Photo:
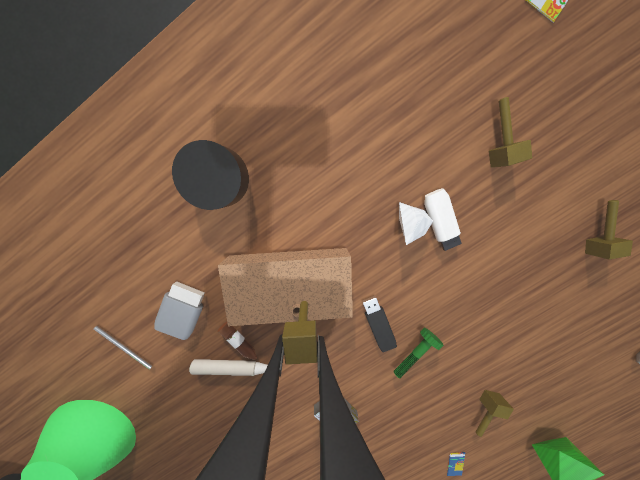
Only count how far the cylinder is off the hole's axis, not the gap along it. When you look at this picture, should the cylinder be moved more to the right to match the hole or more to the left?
left
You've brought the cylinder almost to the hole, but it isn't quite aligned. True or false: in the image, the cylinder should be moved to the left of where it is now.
True
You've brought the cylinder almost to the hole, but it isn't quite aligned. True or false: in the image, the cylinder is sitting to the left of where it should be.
False
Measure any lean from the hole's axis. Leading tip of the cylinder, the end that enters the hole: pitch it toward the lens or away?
Away
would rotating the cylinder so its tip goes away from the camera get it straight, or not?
yes
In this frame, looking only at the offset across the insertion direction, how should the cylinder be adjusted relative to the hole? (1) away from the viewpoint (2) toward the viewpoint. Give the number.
1
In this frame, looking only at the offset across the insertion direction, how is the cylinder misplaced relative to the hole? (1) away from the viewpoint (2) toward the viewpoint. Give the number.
2
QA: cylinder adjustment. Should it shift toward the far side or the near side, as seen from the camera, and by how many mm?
Far side, 11.2 mm
